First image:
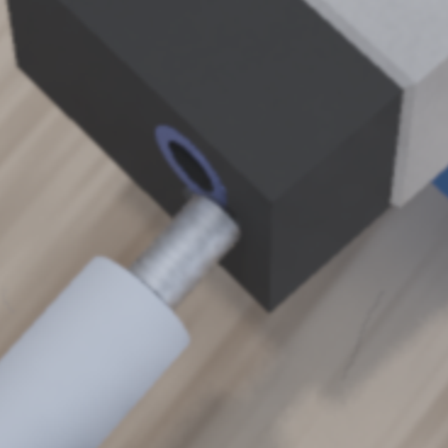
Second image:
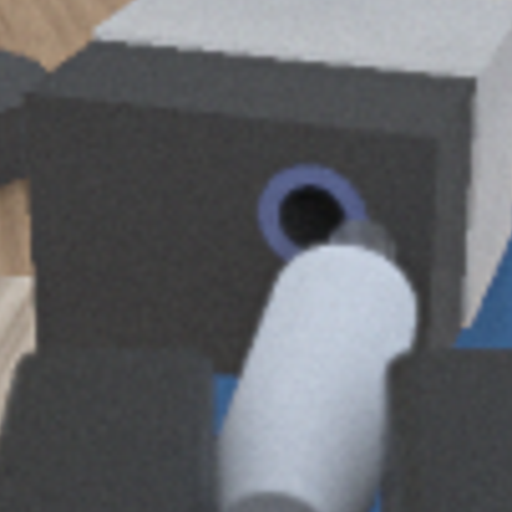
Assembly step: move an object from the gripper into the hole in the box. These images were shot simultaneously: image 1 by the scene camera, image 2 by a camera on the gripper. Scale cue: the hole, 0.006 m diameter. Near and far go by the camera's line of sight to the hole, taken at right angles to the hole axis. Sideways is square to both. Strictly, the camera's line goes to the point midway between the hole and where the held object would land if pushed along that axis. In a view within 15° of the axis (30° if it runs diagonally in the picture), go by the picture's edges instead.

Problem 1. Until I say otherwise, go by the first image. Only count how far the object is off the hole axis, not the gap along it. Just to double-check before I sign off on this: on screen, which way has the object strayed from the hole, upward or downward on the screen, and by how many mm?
Downward, 4.7 mm
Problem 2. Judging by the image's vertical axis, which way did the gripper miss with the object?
Down
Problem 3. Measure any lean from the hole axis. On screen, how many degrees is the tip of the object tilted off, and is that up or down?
7°, up
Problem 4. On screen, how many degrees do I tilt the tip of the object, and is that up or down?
7°, down
